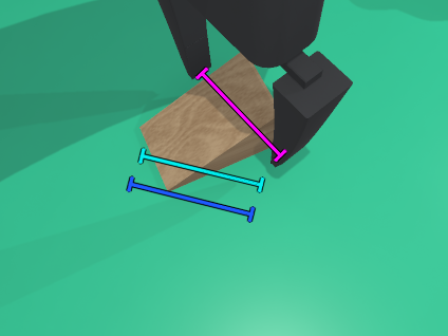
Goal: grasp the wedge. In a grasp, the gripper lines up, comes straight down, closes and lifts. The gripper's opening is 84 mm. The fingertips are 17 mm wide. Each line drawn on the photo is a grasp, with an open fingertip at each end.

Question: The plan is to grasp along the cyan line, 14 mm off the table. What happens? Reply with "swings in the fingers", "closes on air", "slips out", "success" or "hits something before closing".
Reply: slips out
